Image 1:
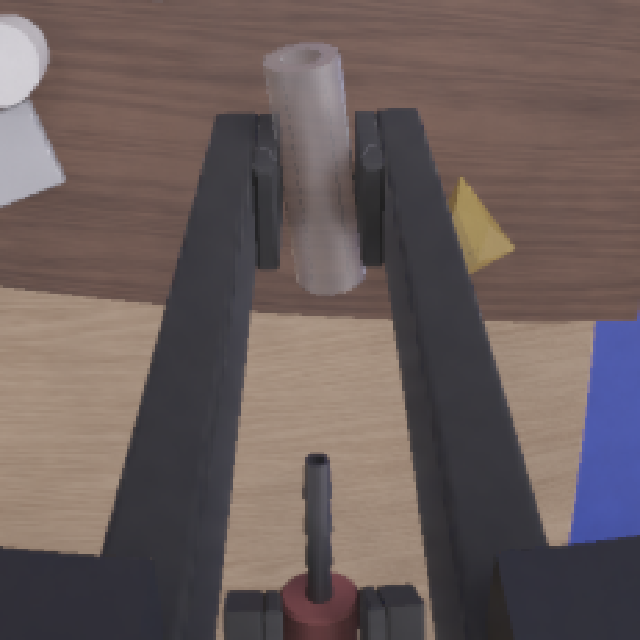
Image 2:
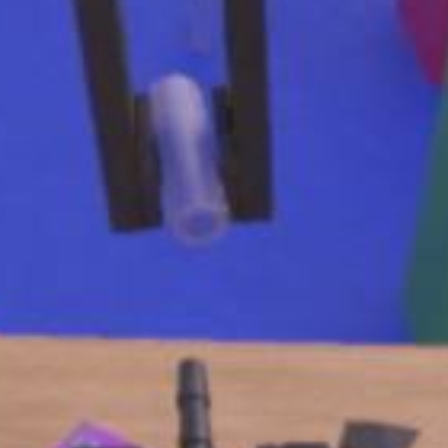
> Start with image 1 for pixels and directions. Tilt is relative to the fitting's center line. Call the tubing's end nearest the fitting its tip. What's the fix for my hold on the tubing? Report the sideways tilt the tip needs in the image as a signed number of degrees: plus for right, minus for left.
-6°

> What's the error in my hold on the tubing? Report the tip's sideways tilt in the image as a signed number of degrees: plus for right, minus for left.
6°

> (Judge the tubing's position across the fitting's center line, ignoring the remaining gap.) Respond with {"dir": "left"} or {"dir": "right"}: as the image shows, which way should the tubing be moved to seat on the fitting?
{"dir": "left"}

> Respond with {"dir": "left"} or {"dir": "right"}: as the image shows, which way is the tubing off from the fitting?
{"dir": "right"}

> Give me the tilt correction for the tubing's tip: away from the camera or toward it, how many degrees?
Toward the camera, 7°

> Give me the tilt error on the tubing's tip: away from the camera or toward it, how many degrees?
Away from the camera, 7°

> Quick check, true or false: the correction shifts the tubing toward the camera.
True

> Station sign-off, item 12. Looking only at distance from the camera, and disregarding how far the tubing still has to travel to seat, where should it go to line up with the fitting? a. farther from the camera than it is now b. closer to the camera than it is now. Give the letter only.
b
